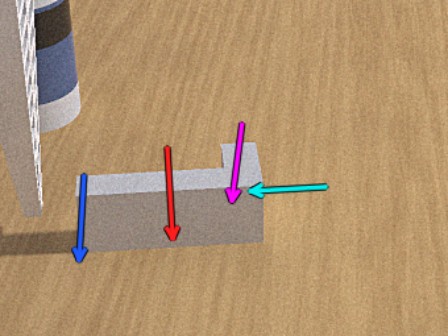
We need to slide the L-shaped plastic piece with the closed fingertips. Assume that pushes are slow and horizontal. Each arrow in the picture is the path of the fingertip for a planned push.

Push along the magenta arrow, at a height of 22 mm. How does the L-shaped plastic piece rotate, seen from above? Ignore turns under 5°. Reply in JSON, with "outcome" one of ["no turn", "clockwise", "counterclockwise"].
{"outcome": "clockwise"}

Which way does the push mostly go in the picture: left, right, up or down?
down

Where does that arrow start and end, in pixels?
From [242, 124] to [231, 200]
